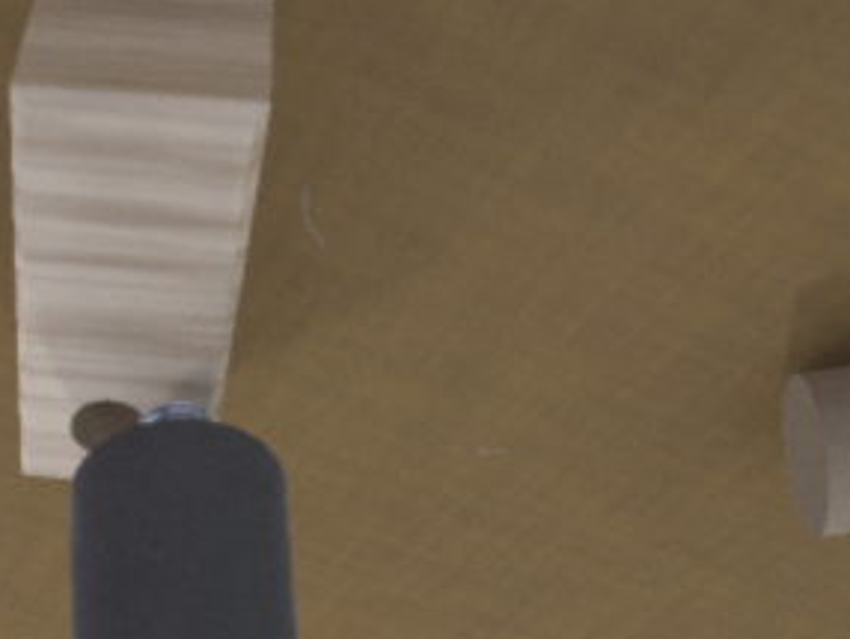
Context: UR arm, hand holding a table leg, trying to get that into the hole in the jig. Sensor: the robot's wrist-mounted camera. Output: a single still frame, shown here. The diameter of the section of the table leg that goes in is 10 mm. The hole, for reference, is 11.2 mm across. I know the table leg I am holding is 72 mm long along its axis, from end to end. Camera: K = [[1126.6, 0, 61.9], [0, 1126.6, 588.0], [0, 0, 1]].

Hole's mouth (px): (109, 429)
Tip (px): (174, 425)
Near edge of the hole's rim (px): (112, 400)
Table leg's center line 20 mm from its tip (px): (179, 539)
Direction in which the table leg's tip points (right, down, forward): [0.03, -0.80, 0.60]
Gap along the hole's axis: 2 mm
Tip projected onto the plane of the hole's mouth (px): (175, 413)
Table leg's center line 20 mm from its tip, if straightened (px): (164, 539)
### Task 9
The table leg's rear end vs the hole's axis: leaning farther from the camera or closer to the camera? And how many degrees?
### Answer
0°
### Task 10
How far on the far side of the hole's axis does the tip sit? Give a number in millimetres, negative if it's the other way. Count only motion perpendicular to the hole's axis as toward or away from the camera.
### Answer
-4
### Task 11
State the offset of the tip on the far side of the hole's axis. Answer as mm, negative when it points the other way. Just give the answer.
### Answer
-4
